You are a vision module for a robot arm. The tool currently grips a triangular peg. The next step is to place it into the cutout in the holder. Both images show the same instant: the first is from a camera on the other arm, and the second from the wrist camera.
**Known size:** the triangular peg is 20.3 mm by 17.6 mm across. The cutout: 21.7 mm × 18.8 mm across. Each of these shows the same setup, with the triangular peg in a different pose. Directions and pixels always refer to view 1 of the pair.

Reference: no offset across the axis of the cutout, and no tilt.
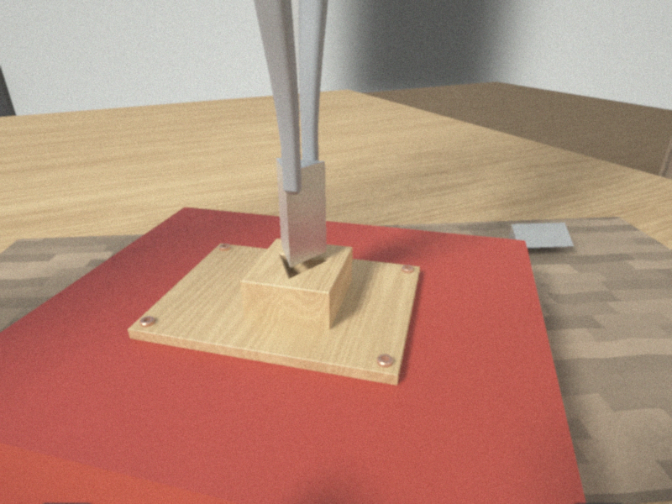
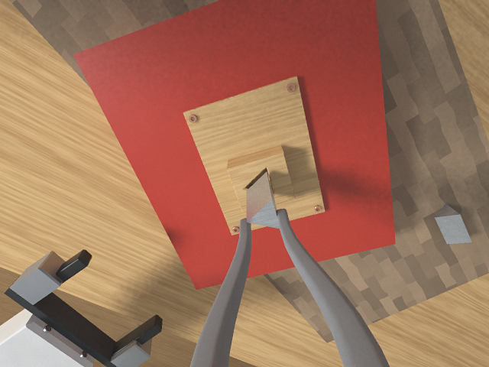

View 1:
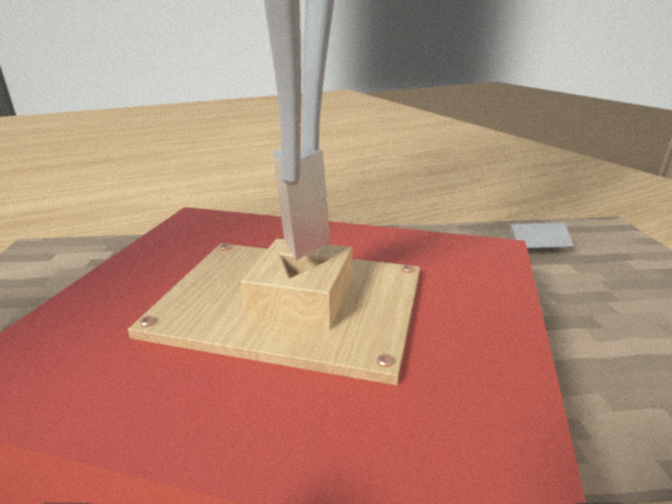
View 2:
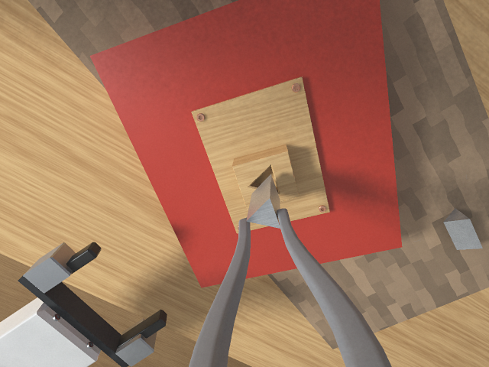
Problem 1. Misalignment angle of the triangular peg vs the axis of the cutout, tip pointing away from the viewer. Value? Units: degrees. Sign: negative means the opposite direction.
2
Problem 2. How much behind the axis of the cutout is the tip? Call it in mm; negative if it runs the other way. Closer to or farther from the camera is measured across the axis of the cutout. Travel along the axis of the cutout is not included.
-0.6
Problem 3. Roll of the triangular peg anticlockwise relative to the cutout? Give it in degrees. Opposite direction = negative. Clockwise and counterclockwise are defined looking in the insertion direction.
3
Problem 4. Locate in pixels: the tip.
[303, 246]
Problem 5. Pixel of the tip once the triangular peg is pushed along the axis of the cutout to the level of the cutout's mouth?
[304, 263]

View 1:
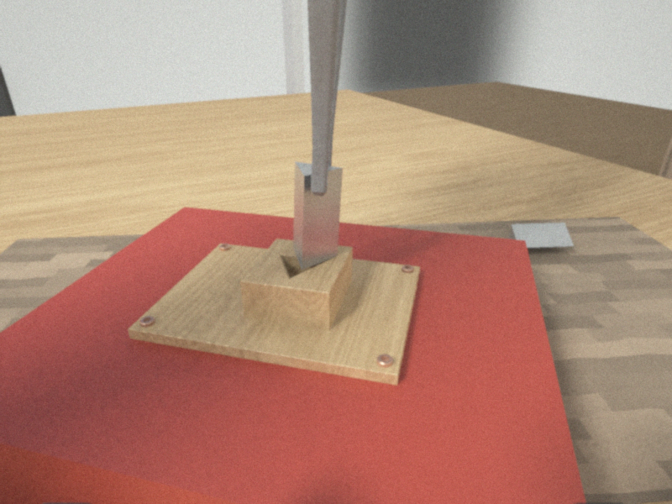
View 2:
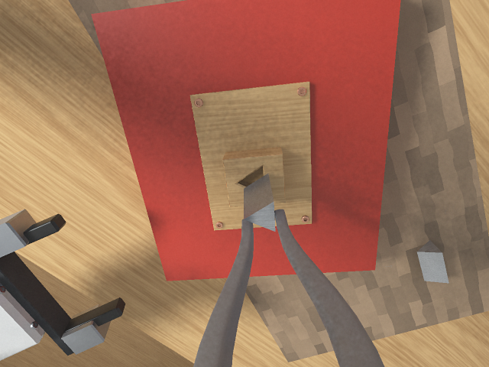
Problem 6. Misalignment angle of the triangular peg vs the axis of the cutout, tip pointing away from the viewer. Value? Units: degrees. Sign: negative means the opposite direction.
-1
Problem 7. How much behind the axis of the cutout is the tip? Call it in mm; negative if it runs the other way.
2.2
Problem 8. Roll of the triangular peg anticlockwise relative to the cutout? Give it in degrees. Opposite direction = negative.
-1
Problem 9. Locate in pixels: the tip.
[310, 257]
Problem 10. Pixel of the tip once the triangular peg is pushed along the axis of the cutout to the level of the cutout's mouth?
[310, 259]

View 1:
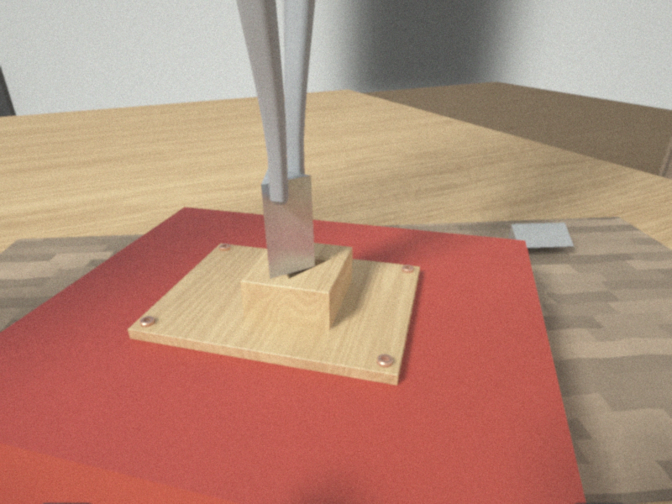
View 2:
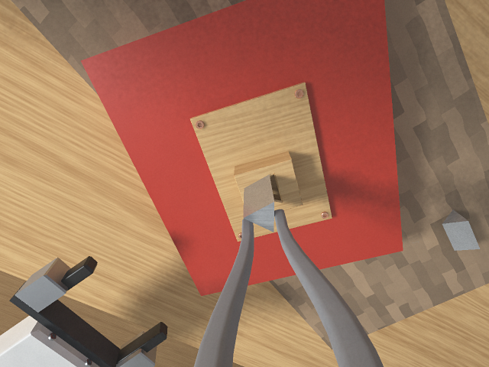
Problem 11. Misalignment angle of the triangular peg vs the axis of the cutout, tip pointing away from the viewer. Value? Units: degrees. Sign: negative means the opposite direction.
0
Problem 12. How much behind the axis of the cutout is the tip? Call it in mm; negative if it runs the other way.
-3.3
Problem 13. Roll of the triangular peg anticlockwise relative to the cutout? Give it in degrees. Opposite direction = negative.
-15
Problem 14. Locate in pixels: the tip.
[286, 266]
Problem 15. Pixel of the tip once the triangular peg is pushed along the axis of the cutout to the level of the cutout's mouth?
[286, 267]
